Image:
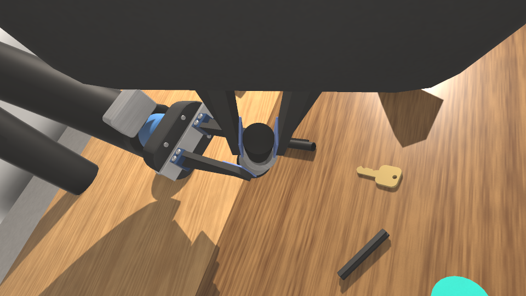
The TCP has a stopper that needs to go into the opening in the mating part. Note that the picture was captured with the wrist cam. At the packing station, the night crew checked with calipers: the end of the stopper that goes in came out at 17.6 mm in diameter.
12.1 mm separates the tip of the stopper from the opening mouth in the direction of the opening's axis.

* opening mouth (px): [260, 152]
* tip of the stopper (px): [258, 152]
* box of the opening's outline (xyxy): [247, 140, 272, 165]
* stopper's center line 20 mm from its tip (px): [258, 144]
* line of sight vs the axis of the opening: 13 degrees
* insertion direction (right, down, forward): [-0.15, 0.19, 0.97]
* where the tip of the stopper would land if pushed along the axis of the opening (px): [256, 155]
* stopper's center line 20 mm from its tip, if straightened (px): [262, 146]
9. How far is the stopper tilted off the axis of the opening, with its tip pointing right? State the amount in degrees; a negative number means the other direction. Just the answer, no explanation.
7
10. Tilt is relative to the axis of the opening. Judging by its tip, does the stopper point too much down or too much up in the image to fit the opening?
down
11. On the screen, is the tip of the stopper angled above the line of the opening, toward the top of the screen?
No
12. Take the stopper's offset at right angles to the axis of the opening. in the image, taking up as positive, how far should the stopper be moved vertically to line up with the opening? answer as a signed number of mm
+1.7 mm
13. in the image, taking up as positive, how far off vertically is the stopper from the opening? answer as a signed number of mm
-1.7 mm
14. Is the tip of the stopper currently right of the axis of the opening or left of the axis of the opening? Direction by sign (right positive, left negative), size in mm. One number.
-3.0
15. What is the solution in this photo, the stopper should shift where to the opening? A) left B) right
B
